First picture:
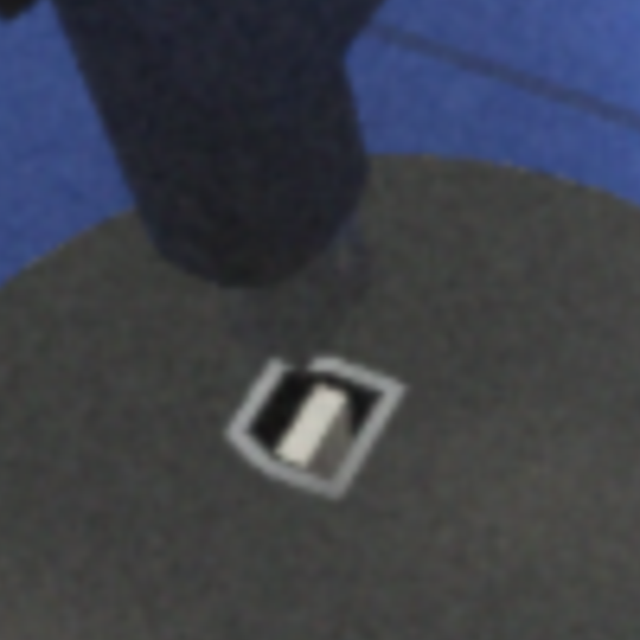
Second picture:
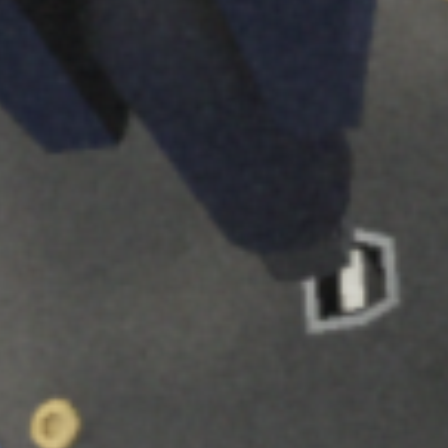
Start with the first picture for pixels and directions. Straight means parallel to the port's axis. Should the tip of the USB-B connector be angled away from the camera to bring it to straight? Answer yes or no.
no

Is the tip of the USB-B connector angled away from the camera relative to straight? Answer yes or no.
yes

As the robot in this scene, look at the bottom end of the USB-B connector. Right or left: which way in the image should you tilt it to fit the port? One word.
left

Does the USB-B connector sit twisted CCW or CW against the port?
It sits twisted 7° CW.
